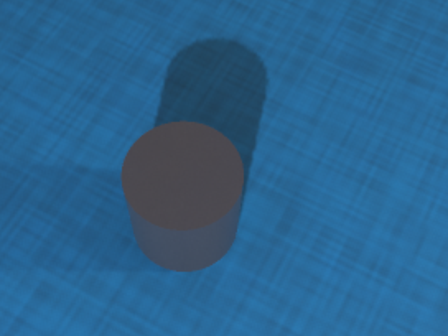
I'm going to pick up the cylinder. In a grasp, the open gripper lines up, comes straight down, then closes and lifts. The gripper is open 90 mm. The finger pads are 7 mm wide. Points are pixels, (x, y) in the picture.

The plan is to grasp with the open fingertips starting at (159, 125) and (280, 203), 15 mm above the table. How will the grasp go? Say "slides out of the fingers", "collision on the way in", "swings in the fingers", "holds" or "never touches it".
slides out of the fingers
